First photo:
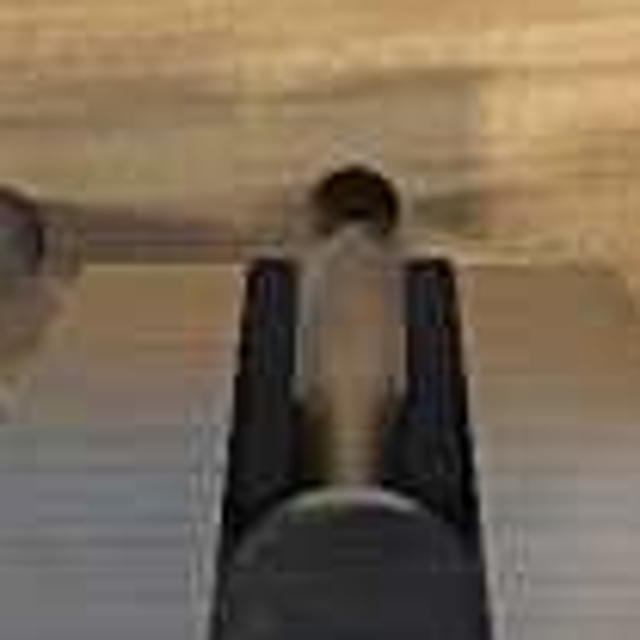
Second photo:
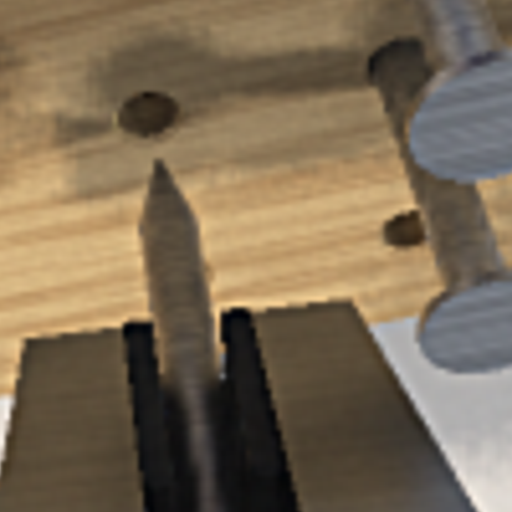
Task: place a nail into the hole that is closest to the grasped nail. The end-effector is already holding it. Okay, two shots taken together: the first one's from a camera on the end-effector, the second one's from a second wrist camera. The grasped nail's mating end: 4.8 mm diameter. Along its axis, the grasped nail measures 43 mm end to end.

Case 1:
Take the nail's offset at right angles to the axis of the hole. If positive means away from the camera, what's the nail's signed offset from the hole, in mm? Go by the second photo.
+0.6 mm

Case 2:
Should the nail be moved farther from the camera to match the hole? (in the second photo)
No

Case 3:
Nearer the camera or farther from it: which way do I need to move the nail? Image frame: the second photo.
Nearer the camera.

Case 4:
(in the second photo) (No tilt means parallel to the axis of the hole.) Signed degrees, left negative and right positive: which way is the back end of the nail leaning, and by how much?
-2°
